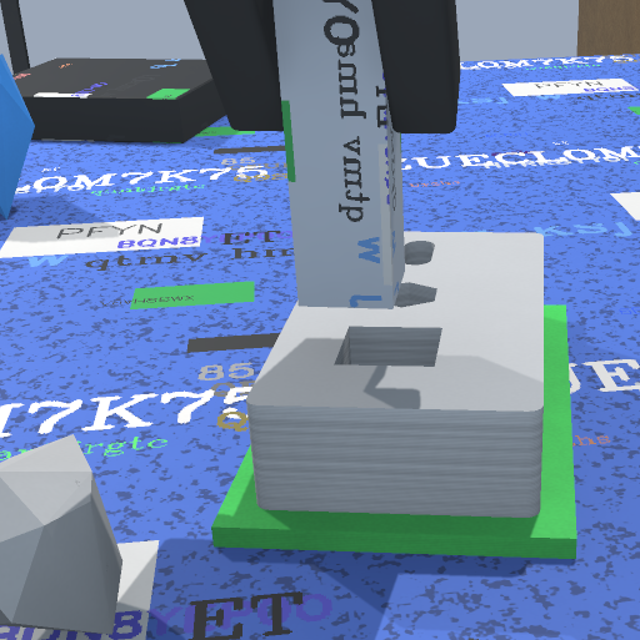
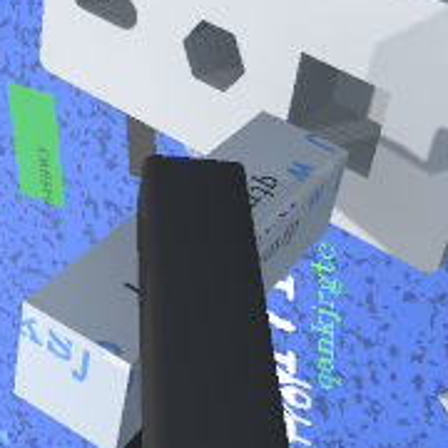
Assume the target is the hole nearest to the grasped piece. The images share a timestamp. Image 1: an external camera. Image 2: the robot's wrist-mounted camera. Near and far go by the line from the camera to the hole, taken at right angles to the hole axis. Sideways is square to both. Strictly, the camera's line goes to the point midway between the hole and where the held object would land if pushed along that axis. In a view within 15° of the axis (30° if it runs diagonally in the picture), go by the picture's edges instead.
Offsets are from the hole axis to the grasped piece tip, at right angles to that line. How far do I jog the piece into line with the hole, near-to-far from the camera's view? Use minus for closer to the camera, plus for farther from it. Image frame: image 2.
-5 mm

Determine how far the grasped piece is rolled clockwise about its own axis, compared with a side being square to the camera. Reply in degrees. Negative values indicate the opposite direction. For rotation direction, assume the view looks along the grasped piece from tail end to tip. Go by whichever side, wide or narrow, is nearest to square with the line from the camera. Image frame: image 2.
-27

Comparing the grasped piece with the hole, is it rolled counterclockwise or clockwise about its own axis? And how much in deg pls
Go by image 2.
1° clockwise

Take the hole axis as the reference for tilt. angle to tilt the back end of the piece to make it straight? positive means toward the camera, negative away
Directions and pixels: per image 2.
-2°

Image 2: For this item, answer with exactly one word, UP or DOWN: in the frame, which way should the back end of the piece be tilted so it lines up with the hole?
UP

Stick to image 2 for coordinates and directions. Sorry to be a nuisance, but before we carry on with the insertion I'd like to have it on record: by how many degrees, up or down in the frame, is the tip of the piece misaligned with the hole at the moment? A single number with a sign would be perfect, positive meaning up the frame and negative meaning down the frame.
+3°
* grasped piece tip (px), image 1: (353, 288)
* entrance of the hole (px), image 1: (390, 345)
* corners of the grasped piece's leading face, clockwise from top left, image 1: (316, 268), (405, 270), (393, 309), (298, 306)
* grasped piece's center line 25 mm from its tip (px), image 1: (346, 156)
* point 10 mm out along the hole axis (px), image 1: (388, 296)
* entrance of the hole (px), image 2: (334, 115)
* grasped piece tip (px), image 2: (295, 170)
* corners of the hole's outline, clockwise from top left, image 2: (301, 51), (391, 93), (367, 179), (283, 136)
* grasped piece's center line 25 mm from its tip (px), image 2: (222, 238)
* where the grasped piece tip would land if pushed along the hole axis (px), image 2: (328, 145)
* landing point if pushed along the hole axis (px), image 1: (356, 345)

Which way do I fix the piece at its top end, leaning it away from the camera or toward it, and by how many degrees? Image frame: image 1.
Away from the camera, 4°

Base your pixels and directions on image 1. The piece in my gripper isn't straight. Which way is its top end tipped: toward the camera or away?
Toward the camera.
